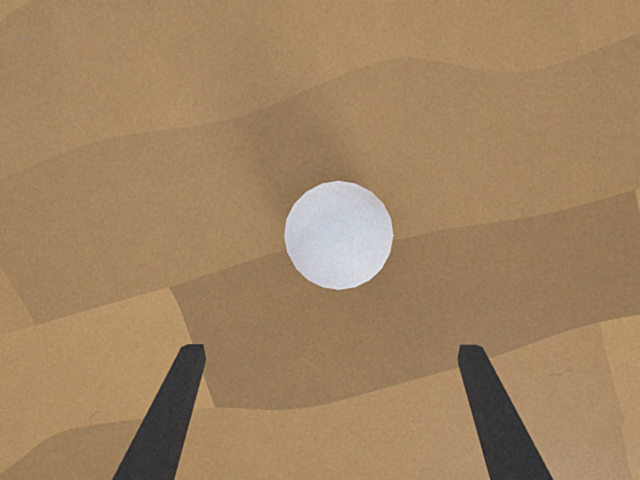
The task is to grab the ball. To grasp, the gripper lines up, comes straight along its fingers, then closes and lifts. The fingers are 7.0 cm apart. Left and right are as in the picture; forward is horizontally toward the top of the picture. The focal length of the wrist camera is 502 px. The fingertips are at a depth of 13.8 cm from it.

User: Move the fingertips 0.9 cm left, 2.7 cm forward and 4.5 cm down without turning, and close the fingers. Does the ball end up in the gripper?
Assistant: Yes.

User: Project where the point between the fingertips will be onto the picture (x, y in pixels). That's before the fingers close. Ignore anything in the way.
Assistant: [304, 224]

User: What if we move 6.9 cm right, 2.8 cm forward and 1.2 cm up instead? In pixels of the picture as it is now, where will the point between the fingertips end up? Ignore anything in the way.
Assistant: [621, 267]

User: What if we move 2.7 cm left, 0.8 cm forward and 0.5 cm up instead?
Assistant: [228, 330]
